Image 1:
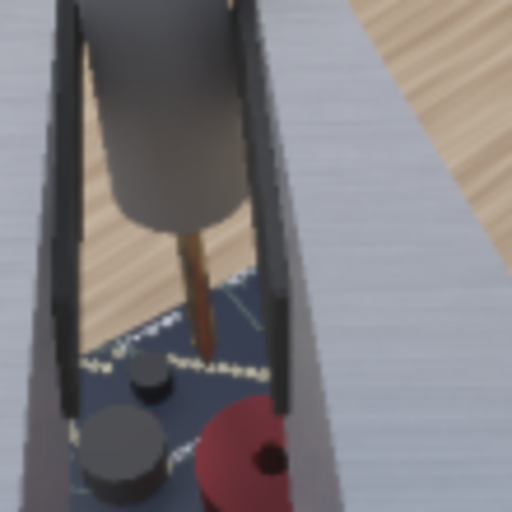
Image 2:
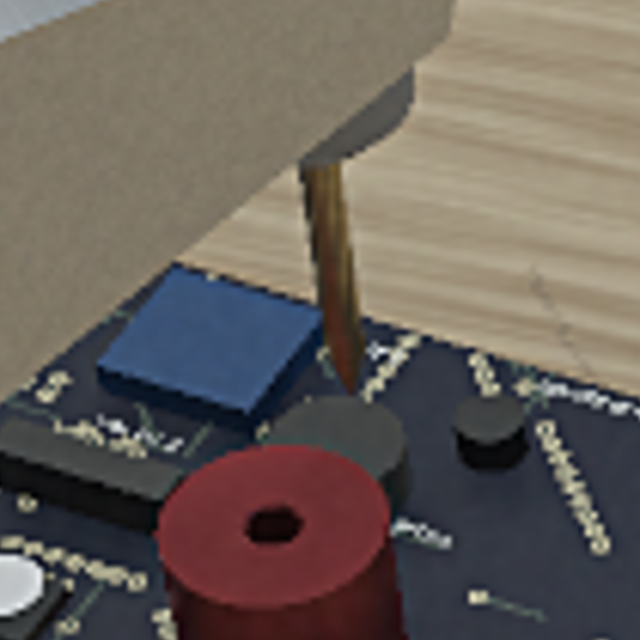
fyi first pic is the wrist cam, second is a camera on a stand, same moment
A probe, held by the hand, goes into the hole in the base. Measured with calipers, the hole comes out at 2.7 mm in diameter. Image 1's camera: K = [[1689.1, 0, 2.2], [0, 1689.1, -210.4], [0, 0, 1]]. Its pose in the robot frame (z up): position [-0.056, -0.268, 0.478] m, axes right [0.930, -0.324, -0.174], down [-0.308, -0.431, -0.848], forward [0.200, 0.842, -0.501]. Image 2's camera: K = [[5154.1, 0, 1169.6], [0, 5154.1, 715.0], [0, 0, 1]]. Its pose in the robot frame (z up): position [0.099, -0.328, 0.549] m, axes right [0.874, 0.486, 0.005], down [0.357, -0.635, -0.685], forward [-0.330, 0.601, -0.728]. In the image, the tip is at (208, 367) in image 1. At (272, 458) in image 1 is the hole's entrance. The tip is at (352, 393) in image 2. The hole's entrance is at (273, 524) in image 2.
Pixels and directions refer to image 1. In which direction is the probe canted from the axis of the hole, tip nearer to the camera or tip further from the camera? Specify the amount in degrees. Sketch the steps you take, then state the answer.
If it were straight, the probe would be seen about 40° from end-on
It's seen about 40° from end-on
Its rear end leans 40 - 40 = 0°
=> 0 deg

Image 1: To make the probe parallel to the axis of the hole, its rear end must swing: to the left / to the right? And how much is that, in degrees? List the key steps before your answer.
Tip at (208, 367)
30 mm back along its center line: (164, 70)
If it were straight, that would be at (159, 71)
The difference has a component of 5.1 px to the right
At about 14.61 px/mm, that's 5.1 / 14.61 = 0.3 mm
Its rear end leans asin(0.3 / 30) = 1° that way, so its tip points to the left
=> Left, 1 deg

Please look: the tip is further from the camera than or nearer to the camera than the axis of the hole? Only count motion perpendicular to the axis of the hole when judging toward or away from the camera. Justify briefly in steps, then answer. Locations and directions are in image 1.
Image 1: tip at (208, 367), hole at (272, 458)
Image 2: tip at (352, 393), hole at (273, 524)
Let g be the gap along the axis, d the offset away from image 1's camera, and s the offset to the right in image 1
s ≈ -3.7 mm
In image 1 it looks 6.9 mm out along the axis: 0.61 g + 0.79 d + 0.02 s = 6.9
In image 2 it looks 5.0 mm across the axis (right is positive): 0.88 d + 0.48 s = 5.0
Solving: g = 1.5 mm, d = 7.7 mm
=> Further
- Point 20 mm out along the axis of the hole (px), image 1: (244, 266)
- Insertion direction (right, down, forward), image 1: [0.17, 0.85, 0.50]
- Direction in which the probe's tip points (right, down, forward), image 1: [0.16, 0.85, 0.50]
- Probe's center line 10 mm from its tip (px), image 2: (330, 245)
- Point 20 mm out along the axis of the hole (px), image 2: (221, 219)
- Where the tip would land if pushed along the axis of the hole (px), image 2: (355, 415)
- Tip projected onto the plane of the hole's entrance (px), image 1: (210, 380)

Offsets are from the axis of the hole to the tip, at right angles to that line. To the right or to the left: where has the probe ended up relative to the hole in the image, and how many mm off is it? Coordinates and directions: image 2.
To the right, 4.9 mm

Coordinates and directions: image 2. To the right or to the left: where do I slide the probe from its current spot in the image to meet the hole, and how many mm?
To the left, 4.9 mm

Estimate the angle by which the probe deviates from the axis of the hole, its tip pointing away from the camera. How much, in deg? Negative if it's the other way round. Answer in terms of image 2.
1
